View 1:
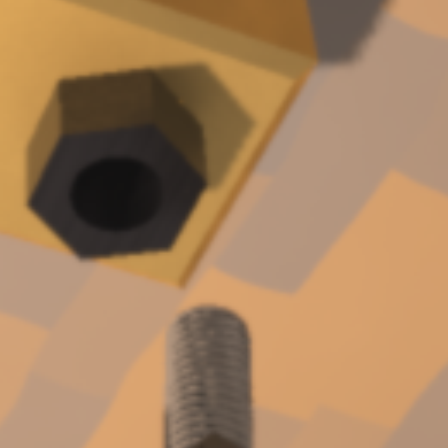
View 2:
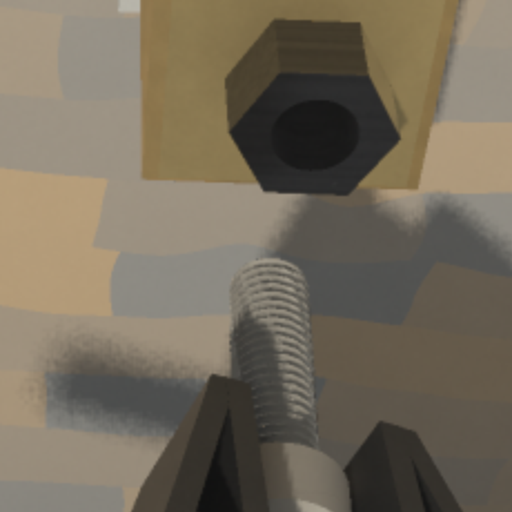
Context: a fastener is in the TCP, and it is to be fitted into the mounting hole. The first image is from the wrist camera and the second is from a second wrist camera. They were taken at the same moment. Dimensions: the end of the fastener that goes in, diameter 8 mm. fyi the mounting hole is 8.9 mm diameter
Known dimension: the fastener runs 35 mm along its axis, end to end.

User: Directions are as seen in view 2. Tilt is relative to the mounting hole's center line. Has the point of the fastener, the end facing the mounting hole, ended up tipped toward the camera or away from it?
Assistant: Away from it
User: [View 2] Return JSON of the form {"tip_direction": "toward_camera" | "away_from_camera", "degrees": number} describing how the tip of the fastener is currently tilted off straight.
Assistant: {"tip_direction": "away_from_camera", "degrees": 3.3}
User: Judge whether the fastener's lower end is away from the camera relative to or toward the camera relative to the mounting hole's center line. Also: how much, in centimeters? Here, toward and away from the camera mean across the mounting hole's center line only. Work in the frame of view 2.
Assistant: 1.0 cm away
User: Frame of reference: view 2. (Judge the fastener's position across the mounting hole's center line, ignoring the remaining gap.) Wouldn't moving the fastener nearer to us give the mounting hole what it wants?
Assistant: Yes
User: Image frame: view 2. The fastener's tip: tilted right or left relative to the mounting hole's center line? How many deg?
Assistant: 1.6° right
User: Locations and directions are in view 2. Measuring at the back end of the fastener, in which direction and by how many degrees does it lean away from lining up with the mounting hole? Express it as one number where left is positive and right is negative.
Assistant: +1.6°
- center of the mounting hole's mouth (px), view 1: (116, 194)
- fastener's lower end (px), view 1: (207, 334)
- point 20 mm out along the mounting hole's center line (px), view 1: (123, 337)
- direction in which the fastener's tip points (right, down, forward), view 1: [0.06, -0.70, 0.71]
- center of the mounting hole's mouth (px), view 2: (315, 135)
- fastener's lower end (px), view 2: (268, 286)
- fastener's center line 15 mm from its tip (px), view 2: (273, 389)
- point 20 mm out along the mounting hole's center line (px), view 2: (332, 269)
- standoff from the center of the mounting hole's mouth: 1.1 cm
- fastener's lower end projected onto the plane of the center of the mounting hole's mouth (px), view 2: (262, 215)
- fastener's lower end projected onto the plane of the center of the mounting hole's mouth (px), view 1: (200, 258)
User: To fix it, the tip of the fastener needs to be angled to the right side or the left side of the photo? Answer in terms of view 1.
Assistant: It needs to be angled to the left side.
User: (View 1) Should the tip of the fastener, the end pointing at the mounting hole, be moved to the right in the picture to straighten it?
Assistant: No
